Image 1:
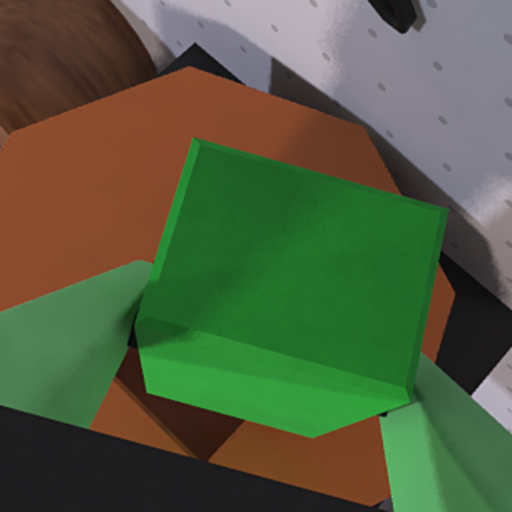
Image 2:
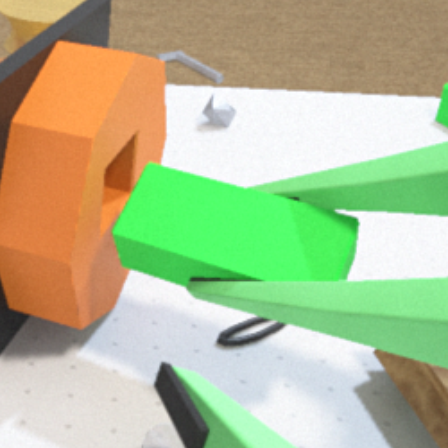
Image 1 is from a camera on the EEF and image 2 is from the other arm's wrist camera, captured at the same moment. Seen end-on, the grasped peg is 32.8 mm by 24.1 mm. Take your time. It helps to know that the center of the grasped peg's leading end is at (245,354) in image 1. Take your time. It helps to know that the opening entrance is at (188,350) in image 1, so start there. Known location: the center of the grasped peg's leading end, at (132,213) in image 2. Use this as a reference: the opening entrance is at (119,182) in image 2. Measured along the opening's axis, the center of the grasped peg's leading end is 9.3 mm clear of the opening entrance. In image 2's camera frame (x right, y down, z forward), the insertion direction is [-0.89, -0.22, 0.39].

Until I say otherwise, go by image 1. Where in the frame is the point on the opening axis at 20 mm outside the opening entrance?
(183,326)
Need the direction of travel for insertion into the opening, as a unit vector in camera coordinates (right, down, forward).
[-0.04, 0.39, 0.92]
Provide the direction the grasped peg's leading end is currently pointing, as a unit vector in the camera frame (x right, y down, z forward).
[-0.11, 0.32, 0.94]
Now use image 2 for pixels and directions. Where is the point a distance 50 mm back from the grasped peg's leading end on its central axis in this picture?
(265,253)
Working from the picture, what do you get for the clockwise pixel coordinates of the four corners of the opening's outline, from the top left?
(137,131), (132,193), (100,235), (105,170)
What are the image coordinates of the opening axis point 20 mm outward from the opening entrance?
(170,193)
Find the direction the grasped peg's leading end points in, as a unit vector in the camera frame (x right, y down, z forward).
[-0.84, -0.27, 0.47]
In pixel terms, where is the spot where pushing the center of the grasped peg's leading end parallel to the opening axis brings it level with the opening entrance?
(109,208)
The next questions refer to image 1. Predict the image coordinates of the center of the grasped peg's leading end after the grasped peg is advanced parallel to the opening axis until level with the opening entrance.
(245,364)
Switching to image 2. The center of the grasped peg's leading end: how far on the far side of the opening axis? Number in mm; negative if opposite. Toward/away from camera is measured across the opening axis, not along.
-6
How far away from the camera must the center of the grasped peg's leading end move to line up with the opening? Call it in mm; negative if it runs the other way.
6
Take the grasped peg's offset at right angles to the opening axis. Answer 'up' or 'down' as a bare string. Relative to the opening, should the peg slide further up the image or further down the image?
up
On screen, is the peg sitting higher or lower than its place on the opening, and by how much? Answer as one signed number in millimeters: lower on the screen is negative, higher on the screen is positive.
-10 mm
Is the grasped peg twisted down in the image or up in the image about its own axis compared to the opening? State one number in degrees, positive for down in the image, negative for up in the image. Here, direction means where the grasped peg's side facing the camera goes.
29
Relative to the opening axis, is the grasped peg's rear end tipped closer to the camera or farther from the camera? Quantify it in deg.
Closer, 5°
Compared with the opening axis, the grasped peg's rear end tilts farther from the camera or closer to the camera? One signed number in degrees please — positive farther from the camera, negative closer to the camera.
-5
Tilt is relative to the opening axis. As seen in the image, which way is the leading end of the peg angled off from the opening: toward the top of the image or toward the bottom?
top
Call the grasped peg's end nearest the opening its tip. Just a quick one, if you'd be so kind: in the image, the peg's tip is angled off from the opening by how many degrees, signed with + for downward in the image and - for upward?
-3°
